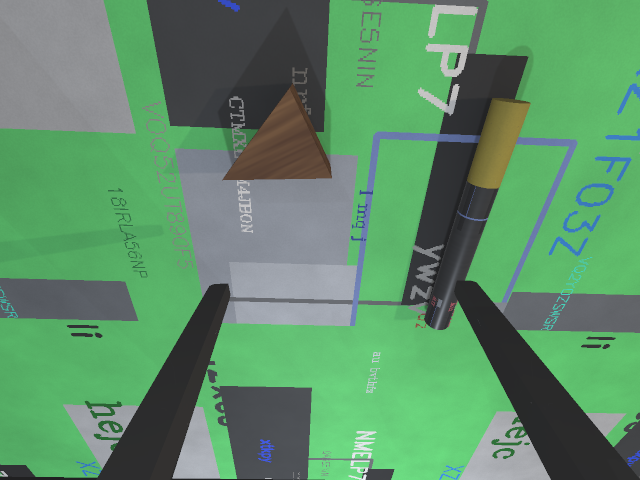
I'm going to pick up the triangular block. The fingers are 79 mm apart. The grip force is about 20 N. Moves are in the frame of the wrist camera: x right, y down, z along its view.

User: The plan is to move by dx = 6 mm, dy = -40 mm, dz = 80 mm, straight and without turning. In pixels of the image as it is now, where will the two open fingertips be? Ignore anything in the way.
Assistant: (277, 202) and (410, 200)

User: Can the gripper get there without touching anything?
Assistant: No

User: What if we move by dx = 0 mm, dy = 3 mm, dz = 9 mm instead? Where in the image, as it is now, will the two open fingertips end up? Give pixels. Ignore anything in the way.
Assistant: (236, 293) and (445, 290)

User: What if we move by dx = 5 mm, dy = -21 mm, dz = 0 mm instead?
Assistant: (242, 227) and (468, 224)

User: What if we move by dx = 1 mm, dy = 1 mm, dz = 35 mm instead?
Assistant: (253, 278) and (425, 276)

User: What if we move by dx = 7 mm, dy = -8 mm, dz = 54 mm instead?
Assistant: (272, 257) and (425, 255)
